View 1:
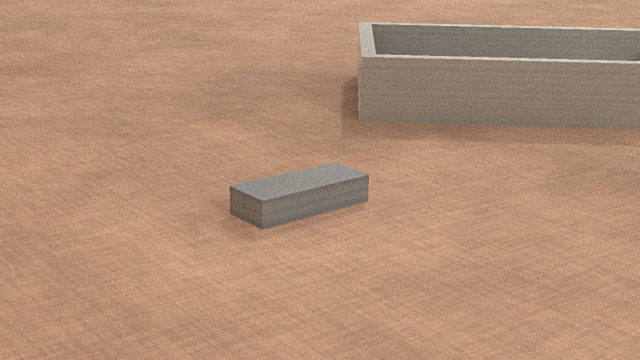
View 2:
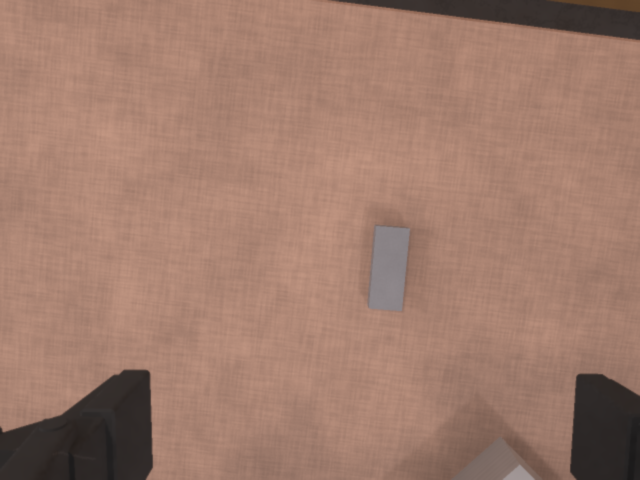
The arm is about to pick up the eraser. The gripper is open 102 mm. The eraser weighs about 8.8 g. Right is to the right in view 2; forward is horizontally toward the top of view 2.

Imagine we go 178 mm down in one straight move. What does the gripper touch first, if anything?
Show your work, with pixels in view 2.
Path of the gripper's tip: (361, 421) to (339, 281)
Height above the table: 199 mm to 21 mm
Nothing is in the way.
Answer: Nothing
